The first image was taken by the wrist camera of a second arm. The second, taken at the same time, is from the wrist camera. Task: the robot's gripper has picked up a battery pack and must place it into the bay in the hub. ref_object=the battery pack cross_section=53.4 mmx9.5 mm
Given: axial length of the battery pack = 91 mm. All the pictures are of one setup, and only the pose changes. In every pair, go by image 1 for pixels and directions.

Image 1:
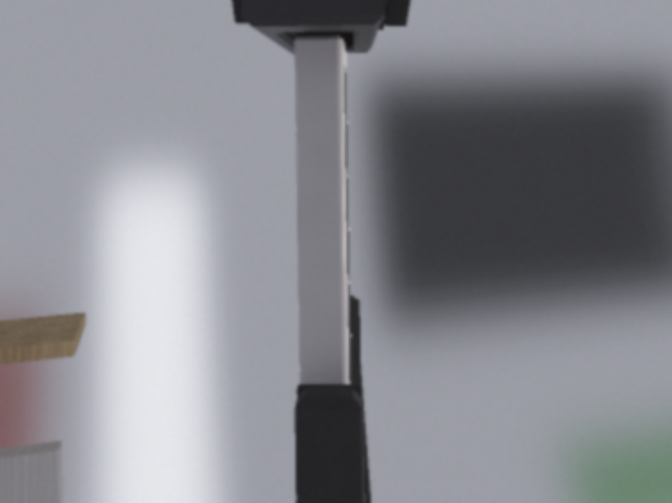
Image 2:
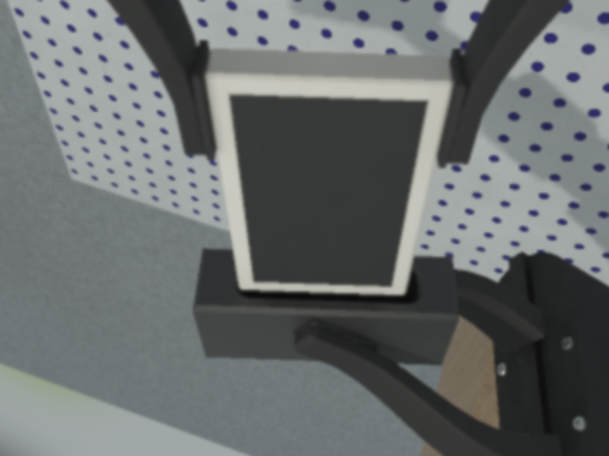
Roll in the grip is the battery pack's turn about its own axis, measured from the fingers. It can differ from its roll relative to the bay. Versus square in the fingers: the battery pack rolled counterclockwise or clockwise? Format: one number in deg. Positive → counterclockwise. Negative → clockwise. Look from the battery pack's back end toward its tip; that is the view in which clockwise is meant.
0
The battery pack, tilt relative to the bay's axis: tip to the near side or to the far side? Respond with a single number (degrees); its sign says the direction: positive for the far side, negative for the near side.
0
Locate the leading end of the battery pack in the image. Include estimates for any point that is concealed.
[324, 45]
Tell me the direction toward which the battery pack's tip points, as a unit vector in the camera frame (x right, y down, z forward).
[-0.02, -1.00, 0.03]

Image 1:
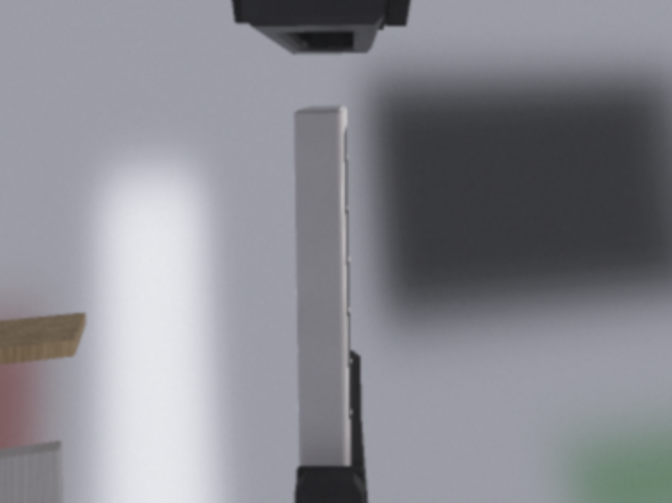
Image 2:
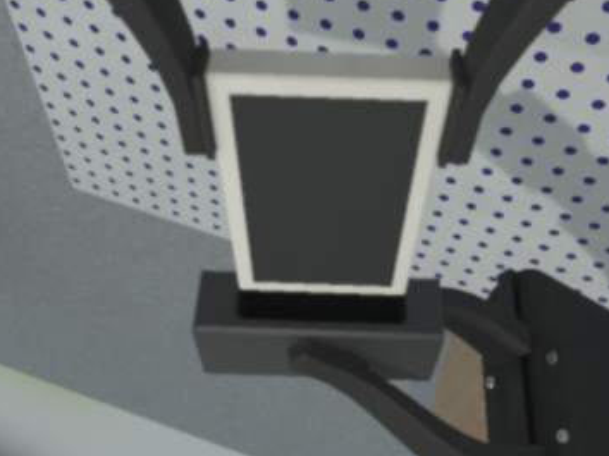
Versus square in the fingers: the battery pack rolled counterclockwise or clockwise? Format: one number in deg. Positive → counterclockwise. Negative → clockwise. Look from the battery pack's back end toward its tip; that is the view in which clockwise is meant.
0
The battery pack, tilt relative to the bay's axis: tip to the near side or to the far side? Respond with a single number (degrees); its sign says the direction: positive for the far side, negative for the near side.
0
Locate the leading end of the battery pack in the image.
[324, 107]
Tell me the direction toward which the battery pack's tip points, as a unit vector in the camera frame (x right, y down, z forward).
[-0.02, -1.00, 0.03]

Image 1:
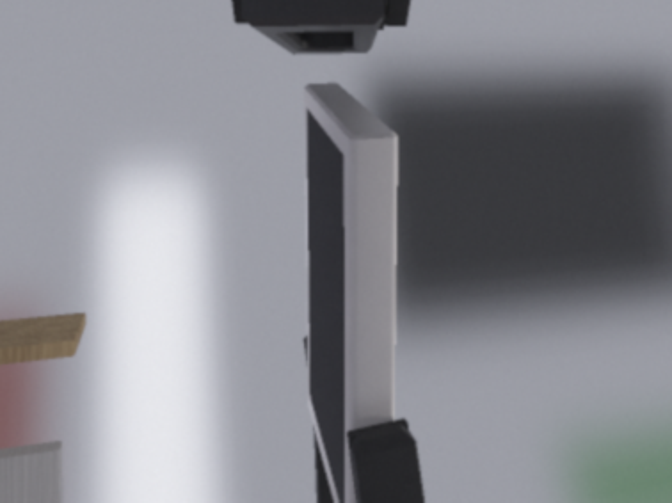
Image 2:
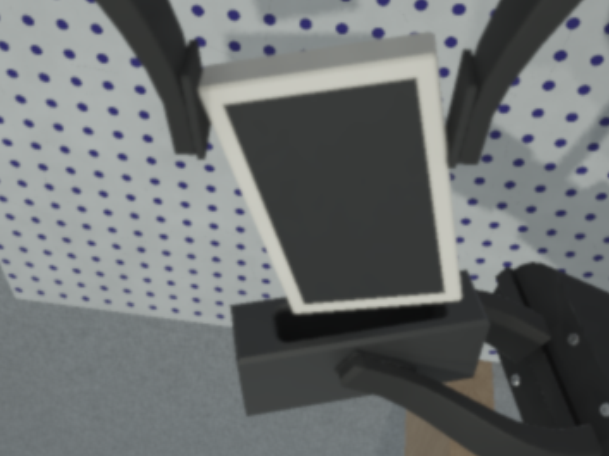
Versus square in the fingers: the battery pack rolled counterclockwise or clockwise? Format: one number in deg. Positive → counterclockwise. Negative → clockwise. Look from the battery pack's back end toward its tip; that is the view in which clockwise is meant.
-1
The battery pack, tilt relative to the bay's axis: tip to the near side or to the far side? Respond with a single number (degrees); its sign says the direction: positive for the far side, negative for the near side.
-12
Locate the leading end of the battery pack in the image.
[343, 104]
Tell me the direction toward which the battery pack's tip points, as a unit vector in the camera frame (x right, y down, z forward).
[-0.01, -0.98, -0.18]

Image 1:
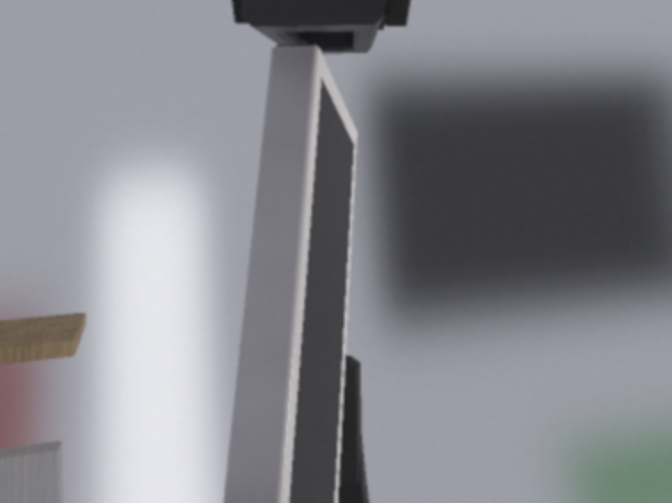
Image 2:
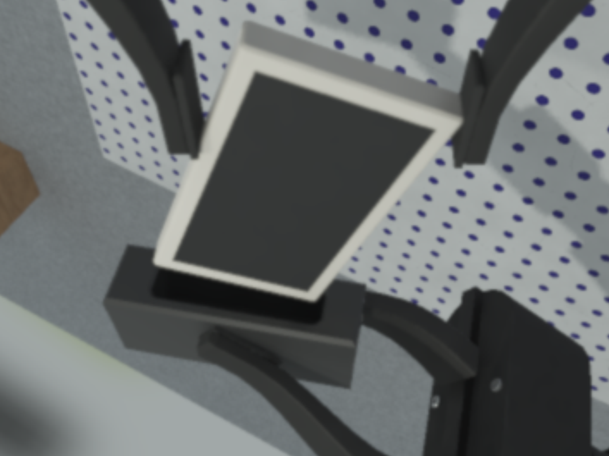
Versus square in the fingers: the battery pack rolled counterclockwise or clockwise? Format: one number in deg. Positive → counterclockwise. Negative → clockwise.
0
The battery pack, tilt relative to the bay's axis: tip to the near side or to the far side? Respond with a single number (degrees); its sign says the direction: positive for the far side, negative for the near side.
21
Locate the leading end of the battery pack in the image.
[320, 93]
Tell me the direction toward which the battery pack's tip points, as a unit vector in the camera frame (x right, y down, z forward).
[0.07, -0.92, 0.38]
